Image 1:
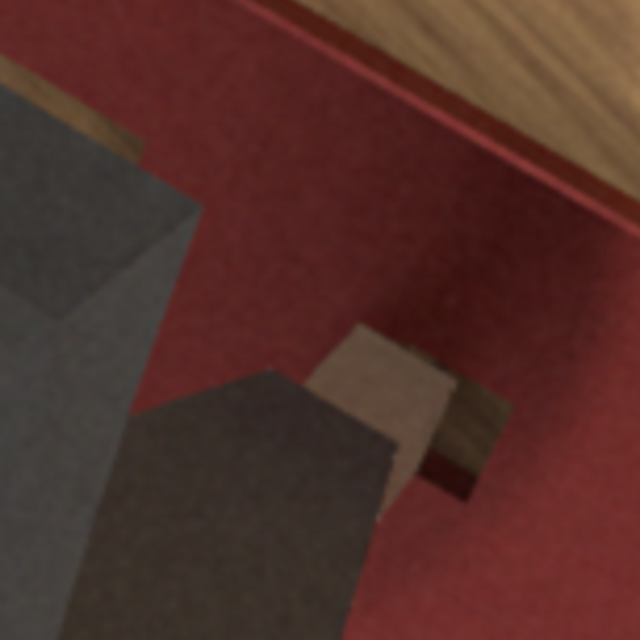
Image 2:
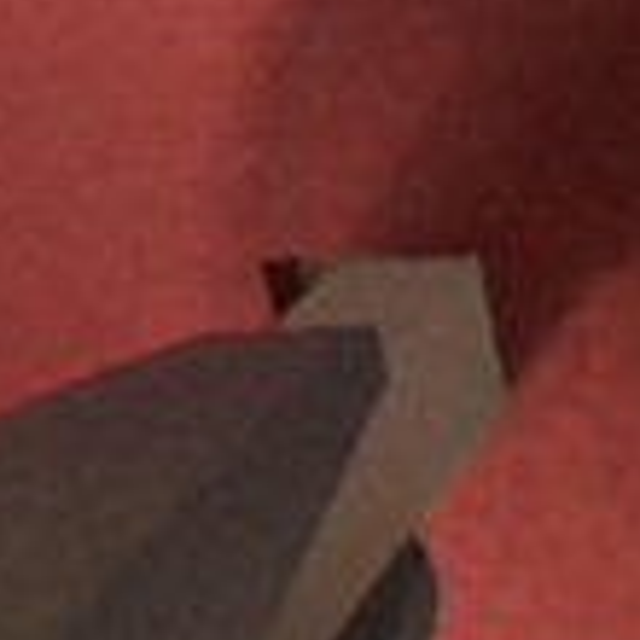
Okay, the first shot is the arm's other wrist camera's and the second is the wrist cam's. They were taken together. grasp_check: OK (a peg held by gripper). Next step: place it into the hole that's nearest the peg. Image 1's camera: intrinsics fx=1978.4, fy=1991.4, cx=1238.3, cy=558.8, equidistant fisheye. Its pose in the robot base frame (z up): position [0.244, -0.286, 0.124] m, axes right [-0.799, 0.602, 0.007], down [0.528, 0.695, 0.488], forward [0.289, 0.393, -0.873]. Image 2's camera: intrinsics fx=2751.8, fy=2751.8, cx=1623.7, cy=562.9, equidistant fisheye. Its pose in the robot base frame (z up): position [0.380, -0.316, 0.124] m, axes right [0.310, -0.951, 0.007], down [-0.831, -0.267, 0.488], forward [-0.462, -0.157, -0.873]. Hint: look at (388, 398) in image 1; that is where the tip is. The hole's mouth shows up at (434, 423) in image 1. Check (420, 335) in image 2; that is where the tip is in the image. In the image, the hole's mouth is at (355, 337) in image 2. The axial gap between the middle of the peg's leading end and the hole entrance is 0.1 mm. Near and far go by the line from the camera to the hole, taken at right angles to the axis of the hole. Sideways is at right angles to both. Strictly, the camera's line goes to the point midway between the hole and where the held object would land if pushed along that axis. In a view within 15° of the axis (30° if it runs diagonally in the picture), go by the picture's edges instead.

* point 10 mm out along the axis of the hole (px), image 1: (379, 495)
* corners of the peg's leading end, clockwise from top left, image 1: (359, 323), (457, 381), (416, 470), (321, 414)
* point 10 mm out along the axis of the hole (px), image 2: (269, 432)
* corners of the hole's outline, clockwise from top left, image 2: (259, 259), (416, 249), (452, 414), (297, 421)
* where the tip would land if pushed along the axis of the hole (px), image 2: (421, 333)
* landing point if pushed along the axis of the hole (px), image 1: (388, 397)
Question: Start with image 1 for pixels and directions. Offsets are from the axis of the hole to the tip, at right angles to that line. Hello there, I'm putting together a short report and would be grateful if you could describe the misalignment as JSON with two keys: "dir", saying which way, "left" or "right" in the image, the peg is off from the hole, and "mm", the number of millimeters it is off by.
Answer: {"dir": "left", "mm": 3.5}
